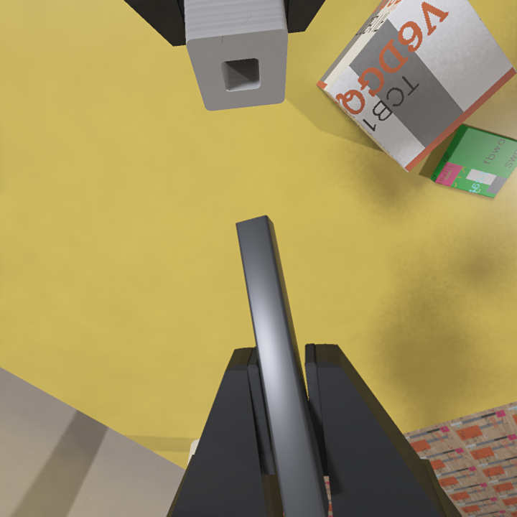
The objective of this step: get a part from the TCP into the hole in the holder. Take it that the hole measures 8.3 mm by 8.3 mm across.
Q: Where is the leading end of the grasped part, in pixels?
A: (255, 223)

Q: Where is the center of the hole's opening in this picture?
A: (241, 75)

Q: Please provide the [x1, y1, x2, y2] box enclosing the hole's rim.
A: [220, 58, 260, 91]

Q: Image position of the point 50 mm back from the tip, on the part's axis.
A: (299, 466)

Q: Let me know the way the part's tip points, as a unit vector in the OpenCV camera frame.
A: [-0.17, -0.96, 0.23]

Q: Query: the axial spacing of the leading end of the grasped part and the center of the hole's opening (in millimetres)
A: 33.0 mm

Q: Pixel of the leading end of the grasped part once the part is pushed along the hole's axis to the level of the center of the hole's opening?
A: (243, 100)

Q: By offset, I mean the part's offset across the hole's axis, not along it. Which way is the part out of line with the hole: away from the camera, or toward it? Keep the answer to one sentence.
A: It is out of line away from the camera.

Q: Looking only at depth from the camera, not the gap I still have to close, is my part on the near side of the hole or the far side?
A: It's on the far side.

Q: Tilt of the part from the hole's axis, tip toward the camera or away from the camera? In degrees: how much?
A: away, 1°

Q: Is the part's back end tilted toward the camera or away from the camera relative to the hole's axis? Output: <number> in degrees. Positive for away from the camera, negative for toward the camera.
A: -1

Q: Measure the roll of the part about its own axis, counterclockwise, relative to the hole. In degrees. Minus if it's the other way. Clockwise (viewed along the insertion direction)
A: 13

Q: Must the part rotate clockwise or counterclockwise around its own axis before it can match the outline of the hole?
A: clockwise

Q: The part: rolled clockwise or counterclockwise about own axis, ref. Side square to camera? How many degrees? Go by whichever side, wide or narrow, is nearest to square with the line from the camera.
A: counterclockwise, 13°

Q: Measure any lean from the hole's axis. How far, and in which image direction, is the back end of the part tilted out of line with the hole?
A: 5° to the right

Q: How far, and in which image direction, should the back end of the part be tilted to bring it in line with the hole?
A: 5° to the left

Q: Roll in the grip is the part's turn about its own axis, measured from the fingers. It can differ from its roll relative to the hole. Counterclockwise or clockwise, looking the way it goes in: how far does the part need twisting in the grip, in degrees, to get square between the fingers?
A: clockwise, 4 degrees

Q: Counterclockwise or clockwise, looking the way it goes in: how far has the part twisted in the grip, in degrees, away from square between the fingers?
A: counterclockwise, 4 degrees
